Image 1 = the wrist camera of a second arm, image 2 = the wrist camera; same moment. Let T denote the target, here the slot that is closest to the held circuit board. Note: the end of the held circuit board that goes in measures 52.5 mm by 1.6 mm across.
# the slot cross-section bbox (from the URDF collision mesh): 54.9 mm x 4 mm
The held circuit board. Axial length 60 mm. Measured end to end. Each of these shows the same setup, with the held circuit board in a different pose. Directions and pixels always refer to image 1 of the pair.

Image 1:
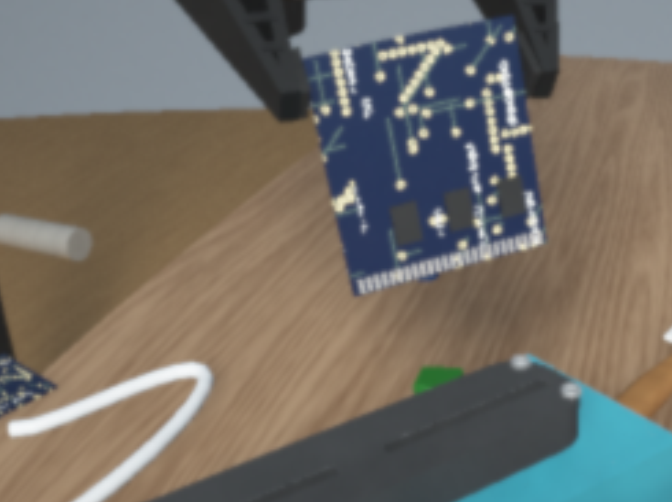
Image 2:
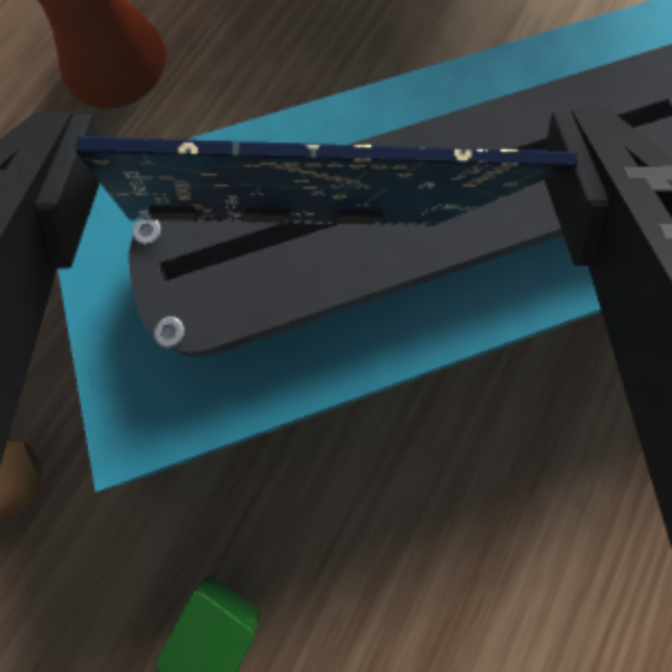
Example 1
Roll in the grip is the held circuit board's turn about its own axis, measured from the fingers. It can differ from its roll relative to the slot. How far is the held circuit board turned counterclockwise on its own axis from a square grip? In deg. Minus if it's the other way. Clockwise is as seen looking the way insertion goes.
-1
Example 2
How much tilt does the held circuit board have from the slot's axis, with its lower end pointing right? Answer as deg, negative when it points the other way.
9
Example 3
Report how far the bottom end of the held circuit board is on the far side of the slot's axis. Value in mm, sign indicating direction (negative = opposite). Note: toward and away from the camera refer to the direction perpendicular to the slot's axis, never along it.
5.3
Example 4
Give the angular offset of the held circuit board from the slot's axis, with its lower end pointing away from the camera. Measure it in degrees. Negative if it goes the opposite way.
-4
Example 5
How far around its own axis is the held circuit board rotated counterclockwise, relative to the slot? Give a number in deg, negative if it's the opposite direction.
-18
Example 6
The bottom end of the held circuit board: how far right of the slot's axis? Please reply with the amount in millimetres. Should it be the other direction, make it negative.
-3.6

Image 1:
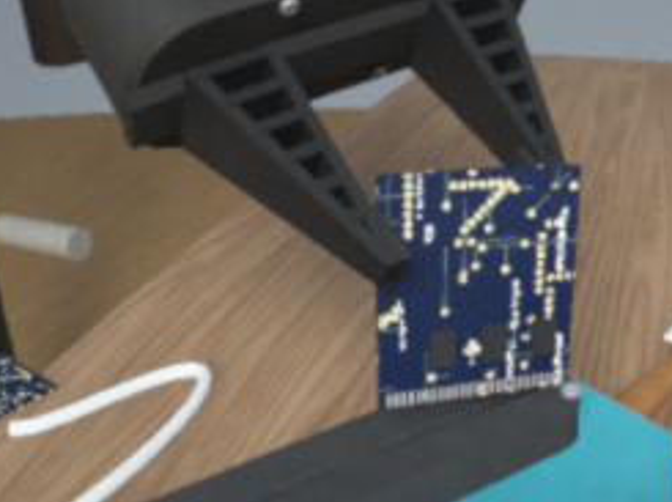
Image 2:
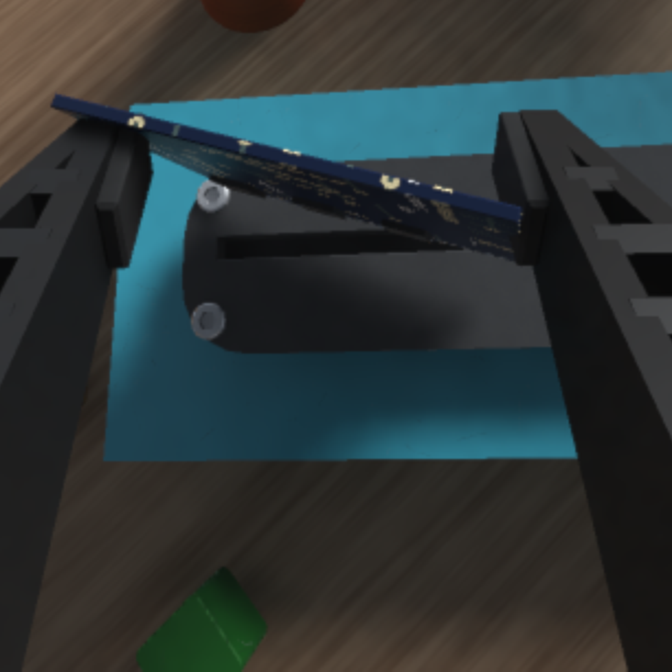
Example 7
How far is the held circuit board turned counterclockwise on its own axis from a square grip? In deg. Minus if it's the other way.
-16
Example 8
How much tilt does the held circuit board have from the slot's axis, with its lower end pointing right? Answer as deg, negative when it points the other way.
-2
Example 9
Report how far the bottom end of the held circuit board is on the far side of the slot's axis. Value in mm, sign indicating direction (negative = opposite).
-2.8
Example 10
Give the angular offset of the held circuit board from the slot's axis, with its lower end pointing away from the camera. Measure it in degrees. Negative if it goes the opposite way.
-4
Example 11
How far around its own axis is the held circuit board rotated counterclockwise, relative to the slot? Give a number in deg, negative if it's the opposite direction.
-17
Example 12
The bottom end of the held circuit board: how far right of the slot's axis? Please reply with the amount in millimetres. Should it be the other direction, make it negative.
1.6

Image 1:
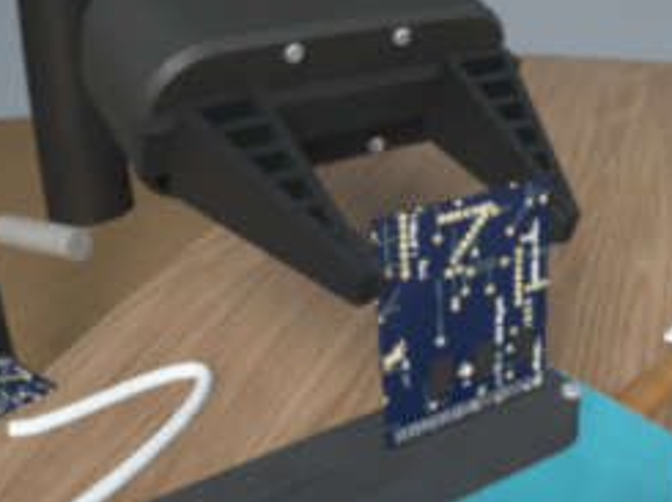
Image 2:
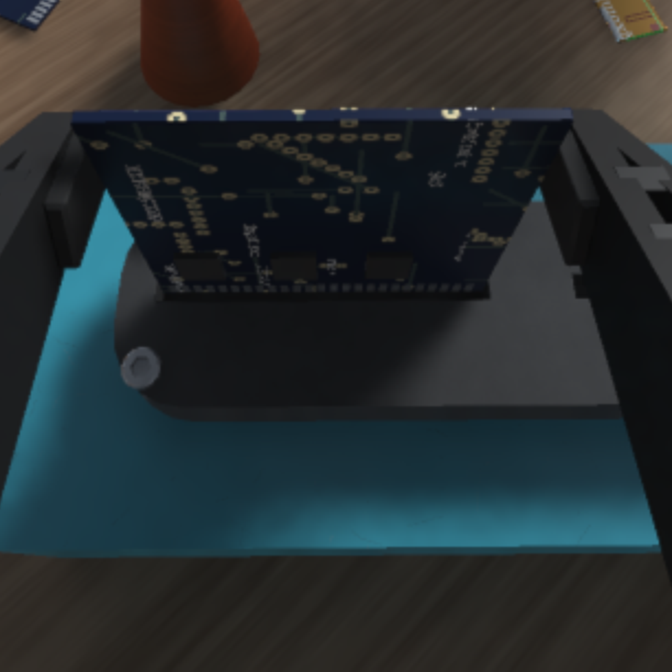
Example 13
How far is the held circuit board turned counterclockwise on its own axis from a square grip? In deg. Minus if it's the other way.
0
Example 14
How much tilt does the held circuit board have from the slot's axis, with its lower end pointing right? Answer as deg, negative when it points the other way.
0
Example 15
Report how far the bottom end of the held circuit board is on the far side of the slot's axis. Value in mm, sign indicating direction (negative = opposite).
0.0
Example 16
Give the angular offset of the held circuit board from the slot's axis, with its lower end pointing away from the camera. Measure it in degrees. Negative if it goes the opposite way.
0
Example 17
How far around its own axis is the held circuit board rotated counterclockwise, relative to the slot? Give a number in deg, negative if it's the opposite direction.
0
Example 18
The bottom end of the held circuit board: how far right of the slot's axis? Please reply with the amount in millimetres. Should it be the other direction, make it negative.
0.0

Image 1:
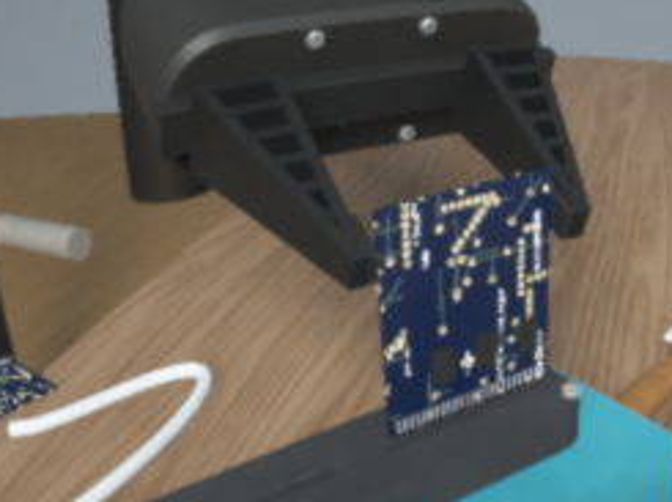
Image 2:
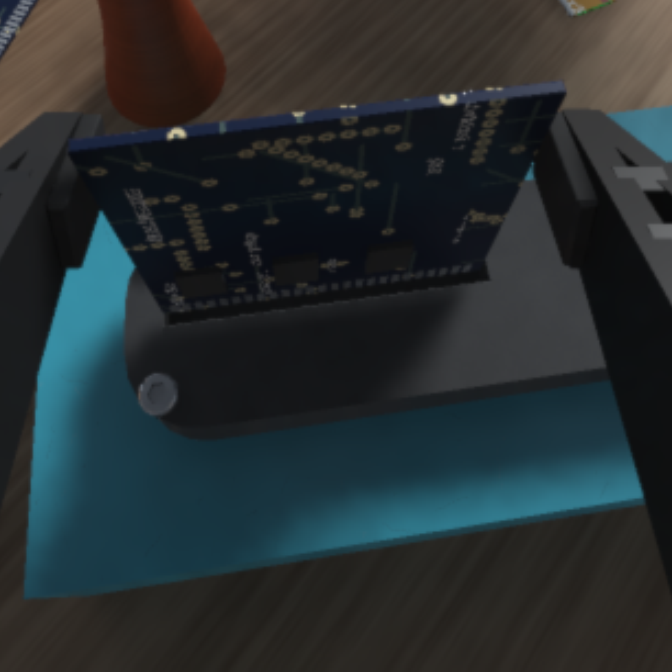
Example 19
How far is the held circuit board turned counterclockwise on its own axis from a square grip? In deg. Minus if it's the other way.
7
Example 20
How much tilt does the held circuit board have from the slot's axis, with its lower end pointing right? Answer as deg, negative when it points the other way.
0
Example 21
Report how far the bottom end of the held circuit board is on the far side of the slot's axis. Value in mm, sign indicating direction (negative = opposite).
0.5
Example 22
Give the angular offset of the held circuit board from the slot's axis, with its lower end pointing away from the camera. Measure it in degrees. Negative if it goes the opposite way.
0
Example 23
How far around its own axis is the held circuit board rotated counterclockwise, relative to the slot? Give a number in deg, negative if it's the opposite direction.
0
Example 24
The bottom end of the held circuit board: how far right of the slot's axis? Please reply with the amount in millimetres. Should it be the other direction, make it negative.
0.5
